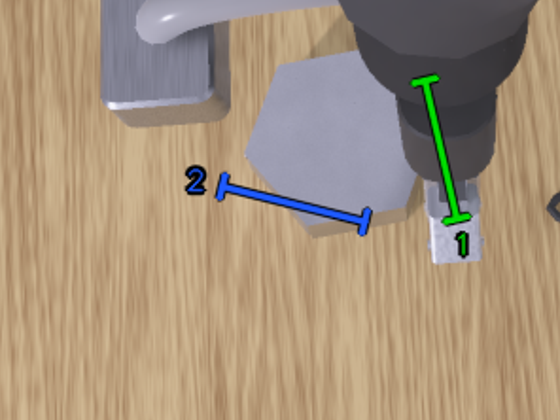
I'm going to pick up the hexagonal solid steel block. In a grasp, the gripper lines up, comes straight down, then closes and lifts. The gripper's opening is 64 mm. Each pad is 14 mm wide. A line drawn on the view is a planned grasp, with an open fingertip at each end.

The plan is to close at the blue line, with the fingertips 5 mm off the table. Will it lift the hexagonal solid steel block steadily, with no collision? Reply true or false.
false
